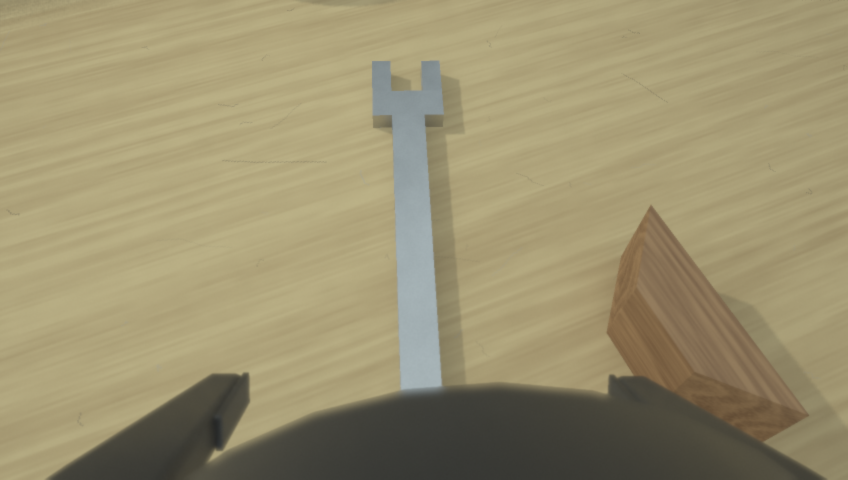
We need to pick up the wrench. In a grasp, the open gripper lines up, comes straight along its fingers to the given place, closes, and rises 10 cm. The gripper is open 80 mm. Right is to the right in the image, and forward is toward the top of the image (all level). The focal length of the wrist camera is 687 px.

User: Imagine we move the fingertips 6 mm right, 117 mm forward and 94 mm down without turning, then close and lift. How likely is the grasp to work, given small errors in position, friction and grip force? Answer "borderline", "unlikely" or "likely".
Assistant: borderline

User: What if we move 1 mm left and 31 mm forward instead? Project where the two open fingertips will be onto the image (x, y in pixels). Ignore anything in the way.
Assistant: (261, 264) and (586, 268)

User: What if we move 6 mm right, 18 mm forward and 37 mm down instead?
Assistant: (301, 367) and (583, 369)

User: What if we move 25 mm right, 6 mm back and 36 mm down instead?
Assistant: (365, 455) and (666, 456)
